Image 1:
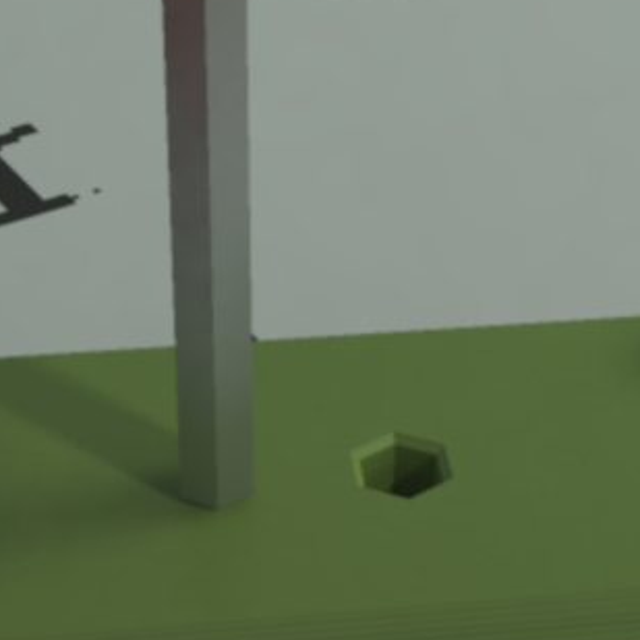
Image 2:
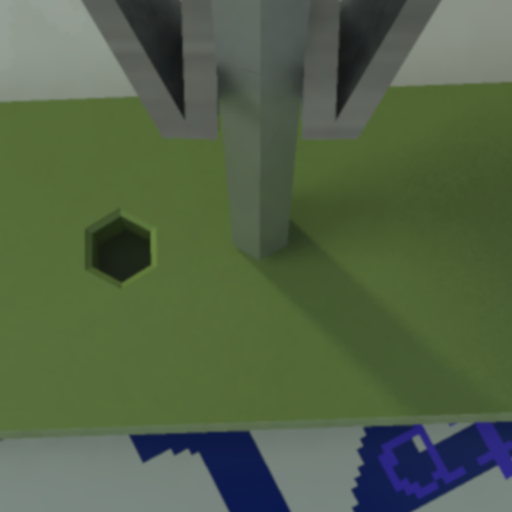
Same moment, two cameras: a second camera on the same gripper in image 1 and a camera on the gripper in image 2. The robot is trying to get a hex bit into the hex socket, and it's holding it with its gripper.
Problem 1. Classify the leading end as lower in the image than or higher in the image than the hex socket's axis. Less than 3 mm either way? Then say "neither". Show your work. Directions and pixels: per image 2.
Leading end at [259, 230], hex socket at [120, 247]
Gap along the axis ≈ 0.2 mm
Pushed straight in, it lands at [259, 230]
Its miss has a component of 16.4 px toward the top of the picture
Scale that way ≈ 12.11 px/mm
Offset = 16.4 / 12.11 = 1.4 mm
Answer: neither

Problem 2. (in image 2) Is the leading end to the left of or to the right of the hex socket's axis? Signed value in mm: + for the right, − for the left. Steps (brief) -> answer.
Leading end at [259, 230], hex socket at [120, 247]
Gap along the axis ≈ 0.2 mm
Pushed straight in, it lands at [259, 230]
Its miss has a component of 138.8 px to the right
Scale that way ≈ 12.3 px/mm
Offset = 138.8 / 12.3 = 11.3 mm
Answer: 11.3
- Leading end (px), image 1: [216, 486]
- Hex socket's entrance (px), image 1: [401, 464]
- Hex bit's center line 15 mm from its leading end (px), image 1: [211, 275]
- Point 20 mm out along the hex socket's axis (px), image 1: [409, 181]
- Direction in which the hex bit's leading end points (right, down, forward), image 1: [-0.02, 0.86, 0.51]
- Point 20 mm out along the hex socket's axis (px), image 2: [95, 193]
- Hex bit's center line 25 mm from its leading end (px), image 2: [260, 154]
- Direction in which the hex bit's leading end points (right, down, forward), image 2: [0.03, 0.26, 0.97]
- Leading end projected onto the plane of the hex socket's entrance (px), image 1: [216, 488]

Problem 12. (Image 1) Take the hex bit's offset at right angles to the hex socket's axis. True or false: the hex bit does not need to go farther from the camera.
False
